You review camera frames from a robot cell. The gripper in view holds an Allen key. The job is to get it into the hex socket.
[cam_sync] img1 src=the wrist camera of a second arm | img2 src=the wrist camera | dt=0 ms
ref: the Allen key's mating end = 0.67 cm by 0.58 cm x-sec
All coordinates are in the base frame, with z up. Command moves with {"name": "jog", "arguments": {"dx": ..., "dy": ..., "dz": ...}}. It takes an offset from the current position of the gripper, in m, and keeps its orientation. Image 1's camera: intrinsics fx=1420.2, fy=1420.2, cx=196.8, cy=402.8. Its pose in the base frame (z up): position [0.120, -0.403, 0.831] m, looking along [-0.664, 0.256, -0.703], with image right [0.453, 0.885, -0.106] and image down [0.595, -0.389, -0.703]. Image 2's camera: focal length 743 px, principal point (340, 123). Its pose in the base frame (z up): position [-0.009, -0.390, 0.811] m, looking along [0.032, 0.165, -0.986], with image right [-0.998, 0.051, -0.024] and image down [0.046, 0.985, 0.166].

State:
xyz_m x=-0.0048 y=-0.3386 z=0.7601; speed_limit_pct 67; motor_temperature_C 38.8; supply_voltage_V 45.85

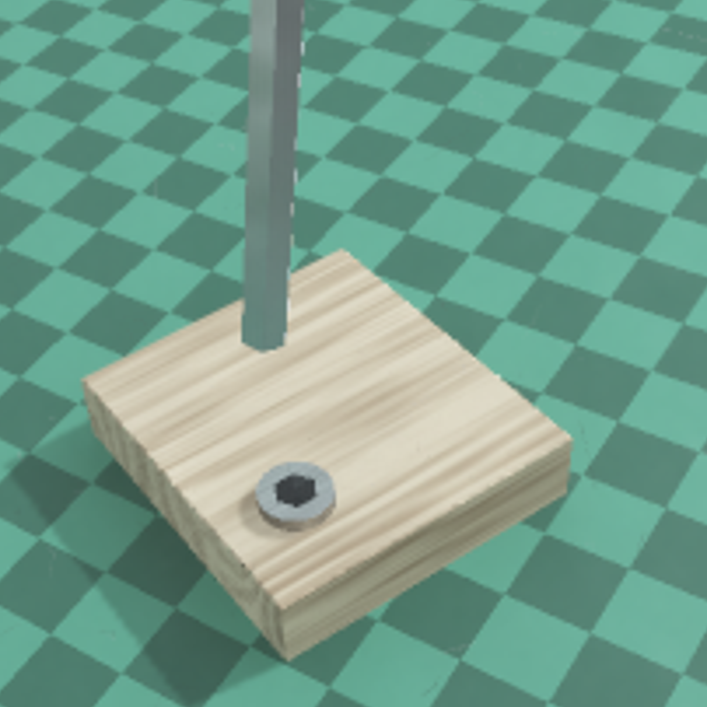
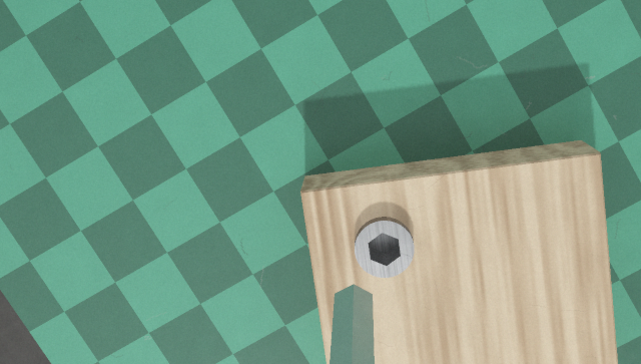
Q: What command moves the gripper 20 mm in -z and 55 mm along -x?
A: {"name": "jog", "arguments": {"dx": -0.0550, "dy": 0.0000, "dz": -0.0200}}
